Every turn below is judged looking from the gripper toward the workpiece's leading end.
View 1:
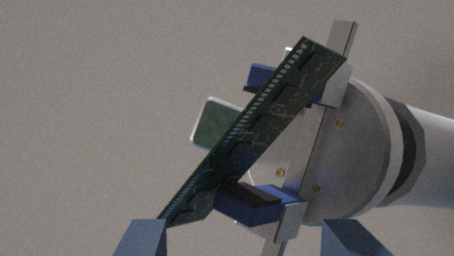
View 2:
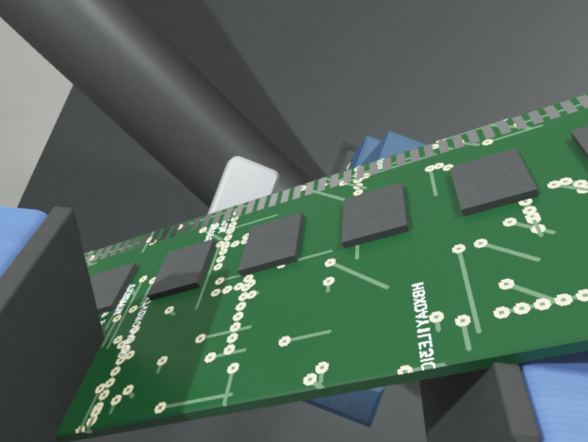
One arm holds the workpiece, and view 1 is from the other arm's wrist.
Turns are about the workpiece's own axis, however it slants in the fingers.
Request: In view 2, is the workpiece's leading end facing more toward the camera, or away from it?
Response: Away

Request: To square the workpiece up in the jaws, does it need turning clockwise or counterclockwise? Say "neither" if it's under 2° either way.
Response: Clockwise
